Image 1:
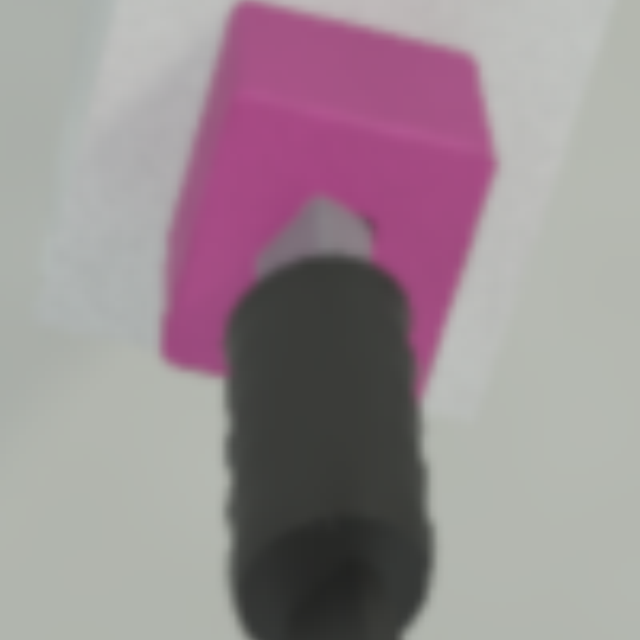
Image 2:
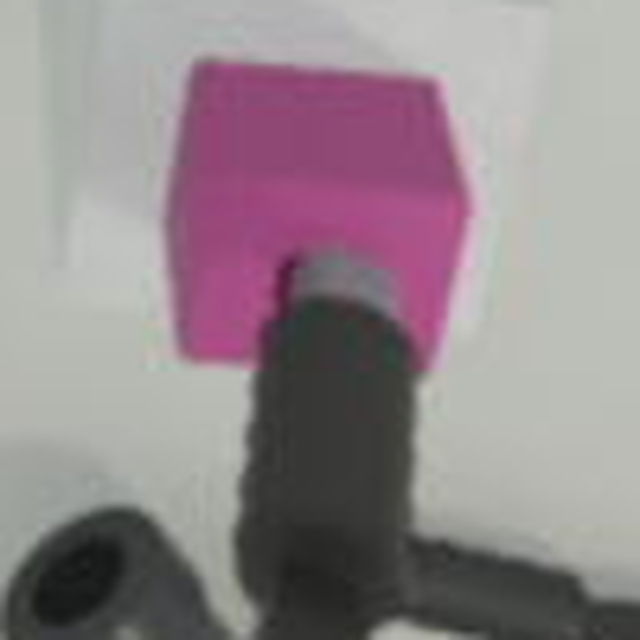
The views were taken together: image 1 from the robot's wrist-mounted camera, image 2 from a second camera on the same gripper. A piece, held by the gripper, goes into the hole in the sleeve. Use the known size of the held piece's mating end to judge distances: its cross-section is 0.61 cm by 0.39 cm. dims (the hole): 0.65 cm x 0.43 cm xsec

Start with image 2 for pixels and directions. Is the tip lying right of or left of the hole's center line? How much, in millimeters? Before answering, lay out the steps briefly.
Tip at (346, 277), hole at (323, 284)
Gap along the axis ≈ 0.7 mm
Pushed straight in, it lands at (344, 271)
Its miss has a component of 23.7 px right
Scale that way ≈ 15.43 px/mm
Offset = 23.7 / 15.43 = 1.5 mm
Final answer: right, 1.5 mm
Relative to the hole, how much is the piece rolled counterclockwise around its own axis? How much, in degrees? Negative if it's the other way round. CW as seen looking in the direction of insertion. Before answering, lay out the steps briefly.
Across its tip, its midline runs from (306, 255) to (385, 299)
Matched to the hole, that would run from (299, 268) to (392, 286)
So it's rolled about 23° clockwise
Final answer: -23
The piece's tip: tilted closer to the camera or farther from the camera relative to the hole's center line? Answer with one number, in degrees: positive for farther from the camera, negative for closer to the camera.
0
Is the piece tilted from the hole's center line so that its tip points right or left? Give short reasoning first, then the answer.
Tip at (346, 277)
30 mm back along its center line: (316, 608)
If it were straight, that would be at (411, 597)
The difference has a component of 96.1 px left
At about 17.86 px/mm, that's 96.1 / 17.86 = 5.4 mm
Its rear end leans asin(5.4 / 30) = 10° that way, so its tip points right
Final answer: right
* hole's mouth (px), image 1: (327, 261)
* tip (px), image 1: (311, 243)
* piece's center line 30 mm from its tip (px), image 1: (334, 624)
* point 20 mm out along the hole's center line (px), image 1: (337, 440)
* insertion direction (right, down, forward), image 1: [-0.04, -0.40, 0.92]
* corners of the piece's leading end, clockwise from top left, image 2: (322, 236), (402, 280), (368, 318), (290, 274)
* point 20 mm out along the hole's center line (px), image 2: (362, 486)
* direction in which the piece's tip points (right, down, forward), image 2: [0.17, -0.56, 0.81]
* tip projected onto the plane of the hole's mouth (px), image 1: (311, 237)
